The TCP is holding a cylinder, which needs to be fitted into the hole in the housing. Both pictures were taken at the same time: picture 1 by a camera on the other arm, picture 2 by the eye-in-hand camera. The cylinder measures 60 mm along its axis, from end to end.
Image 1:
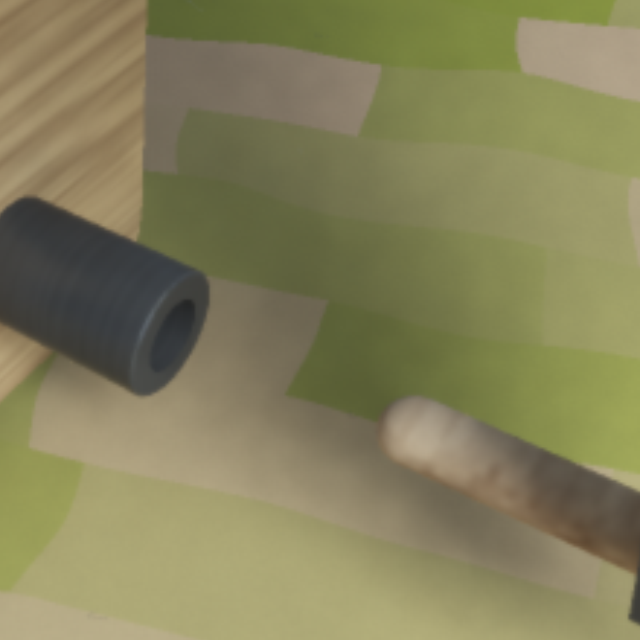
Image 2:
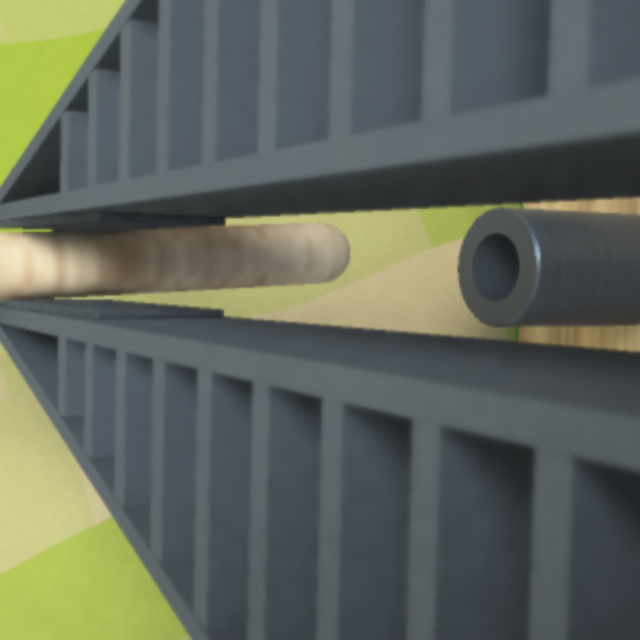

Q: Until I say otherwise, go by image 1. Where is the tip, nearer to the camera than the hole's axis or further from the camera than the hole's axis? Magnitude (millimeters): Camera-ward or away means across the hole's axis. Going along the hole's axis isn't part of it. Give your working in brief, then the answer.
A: Image 1: tip at (380, 416), hole at (172, 336)
Image 2: tip at (345, 252), hole at (495, 267)
Let g be the gap along the axis, d the offset away from image 1's camera, and s the offset downward in image 1
s ≈ -2.2 mm
In image 1 it looks 24.8 mm out along the axis: 0.92 g + 0.39 d = 24.8
In image 2 it looks -1.6 mm across the axis (down is positive): 0.67 d - 0.74 s = -1.6
Solving: g = 29.0 mm, d = -4.8 mm
=> nearer, 4.8 mm

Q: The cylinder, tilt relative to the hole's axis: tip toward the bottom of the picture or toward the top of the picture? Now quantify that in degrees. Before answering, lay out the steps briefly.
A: Tip at (380, 416)
20 mm back along its center line: (557, 496)
If it were straight, that would be at (554, 499)
The difference has a component of 4.1 px toward the top of the picture
At about 9.82 px/mm, that's 4.1 / 9.82 = 0.4 mm
Its rear end leans asin(0.4 / 20) = 1° that way, so its tip points toward the bottom of the picture
=> down, 1 degree

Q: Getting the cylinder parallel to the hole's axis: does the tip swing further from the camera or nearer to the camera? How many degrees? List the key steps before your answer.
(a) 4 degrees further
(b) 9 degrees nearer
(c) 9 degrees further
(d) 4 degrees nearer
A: If it were straight, the cylinder would be seen about 78° from end-on
It's seen about 82° from end-on
Its rear end leans 82 - 78 = 4° further from the camera, so its tip points nearer to the camera
=> a
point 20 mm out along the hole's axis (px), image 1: (311, 403)
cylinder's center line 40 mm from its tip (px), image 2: (45, 265)
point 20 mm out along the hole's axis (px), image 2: (380, 265)
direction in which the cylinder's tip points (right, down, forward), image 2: [0.93, -0.06, 0.37]
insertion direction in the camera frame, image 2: [0.91, -0.01, 0.40]
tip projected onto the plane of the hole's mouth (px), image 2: (519, 256)
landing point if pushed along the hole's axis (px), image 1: (167, 313)

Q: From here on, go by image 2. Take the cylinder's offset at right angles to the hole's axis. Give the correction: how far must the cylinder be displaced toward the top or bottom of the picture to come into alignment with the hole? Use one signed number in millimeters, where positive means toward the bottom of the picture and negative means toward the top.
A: +1.6 mm

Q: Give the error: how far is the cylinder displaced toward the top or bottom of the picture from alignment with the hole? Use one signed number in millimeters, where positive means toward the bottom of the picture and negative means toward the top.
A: -1.6 mm
